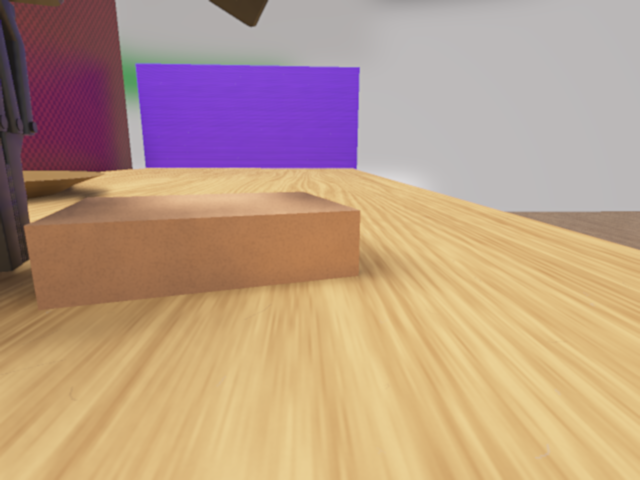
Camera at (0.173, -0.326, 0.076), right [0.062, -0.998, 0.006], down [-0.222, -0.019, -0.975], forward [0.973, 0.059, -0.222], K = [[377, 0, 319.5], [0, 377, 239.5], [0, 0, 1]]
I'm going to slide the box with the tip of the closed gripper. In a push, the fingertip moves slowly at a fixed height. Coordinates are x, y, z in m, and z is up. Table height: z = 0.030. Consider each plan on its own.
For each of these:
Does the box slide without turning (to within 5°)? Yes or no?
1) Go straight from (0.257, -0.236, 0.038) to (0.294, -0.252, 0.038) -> No
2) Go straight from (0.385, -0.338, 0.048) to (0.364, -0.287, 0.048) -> No
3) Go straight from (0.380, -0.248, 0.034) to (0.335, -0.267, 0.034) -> Yes
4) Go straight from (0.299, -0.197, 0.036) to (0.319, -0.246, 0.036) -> Yes
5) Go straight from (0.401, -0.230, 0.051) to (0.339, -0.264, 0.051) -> Yes
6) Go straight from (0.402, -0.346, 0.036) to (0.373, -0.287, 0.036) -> No
